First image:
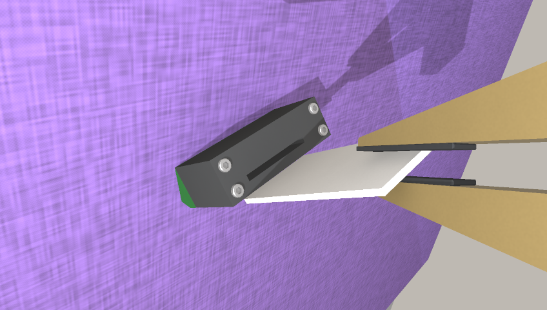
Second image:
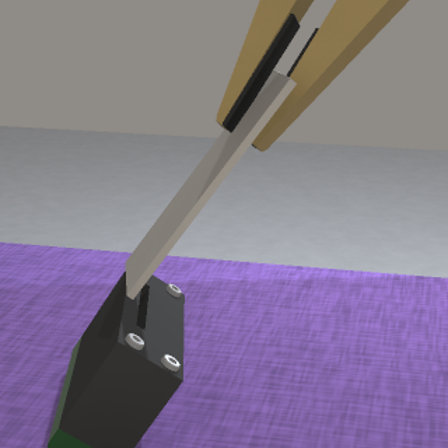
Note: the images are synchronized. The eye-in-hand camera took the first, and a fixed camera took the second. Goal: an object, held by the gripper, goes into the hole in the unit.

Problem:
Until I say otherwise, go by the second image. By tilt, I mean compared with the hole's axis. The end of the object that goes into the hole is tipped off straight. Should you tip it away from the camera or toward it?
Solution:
away
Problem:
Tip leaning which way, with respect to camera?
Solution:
Toward the camera.
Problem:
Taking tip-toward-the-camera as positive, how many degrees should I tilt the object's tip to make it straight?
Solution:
-6 degrees
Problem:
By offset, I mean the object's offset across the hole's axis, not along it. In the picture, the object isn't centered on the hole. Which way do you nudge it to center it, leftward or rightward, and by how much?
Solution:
Rightward, 9.1 mm
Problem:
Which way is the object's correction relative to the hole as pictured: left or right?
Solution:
Right
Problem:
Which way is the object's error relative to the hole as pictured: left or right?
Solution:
Left
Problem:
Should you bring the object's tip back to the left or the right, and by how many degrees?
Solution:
The right, 3°
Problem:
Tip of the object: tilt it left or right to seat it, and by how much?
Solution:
Right by 3°
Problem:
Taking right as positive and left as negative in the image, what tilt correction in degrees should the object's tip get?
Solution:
3°
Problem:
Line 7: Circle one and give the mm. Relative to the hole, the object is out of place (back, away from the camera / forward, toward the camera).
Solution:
Back, away from the camera, 6.6 mm
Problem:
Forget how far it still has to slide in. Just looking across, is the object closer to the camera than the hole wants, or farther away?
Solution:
farther away
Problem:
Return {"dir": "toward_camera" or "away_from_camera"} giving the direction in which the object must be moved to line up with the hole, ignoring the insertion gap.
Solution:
{"dir": "toward_camera"}
